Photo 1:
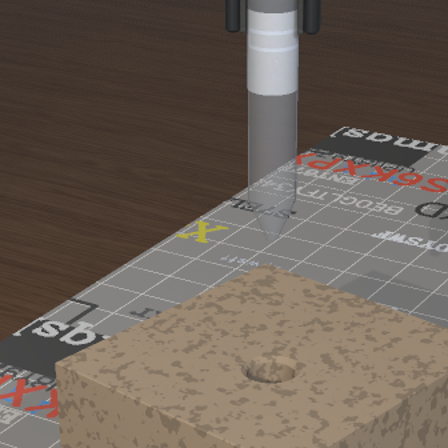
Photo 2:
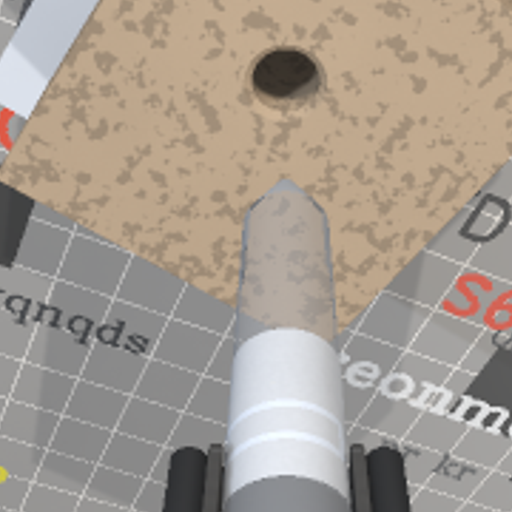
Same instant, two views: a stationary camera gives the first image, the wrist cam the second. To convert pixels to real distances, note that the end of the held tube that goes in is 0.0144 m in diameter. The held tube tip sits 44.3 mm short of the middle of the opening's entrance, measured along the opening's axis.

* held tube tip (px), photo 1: [271, 238]
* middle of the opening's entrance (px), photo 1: [270, 368]
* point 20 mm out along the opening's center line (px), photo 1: [271, 311]
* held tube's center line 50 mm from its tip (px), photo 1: [272, 76]
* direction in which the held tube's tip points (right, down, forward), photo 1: [0.01, 0.89, 0.46]
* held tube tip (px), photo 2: [285, 187]
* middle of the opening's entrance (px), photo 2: [285, 84]
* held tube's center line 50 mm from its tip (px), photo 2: [286, 387]
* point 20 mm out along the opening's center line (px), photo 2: [285, 124]
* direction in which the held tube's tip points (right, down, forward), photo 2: [0.00, -0.53, 0.85]
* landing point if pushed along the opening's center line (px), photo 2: [285, 85]
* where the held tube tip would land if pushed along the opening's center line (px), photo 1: [270, 368]
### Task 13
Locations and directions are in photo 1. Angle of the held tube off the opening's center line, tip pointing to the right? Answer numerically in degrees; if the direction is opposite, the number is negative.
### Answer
0
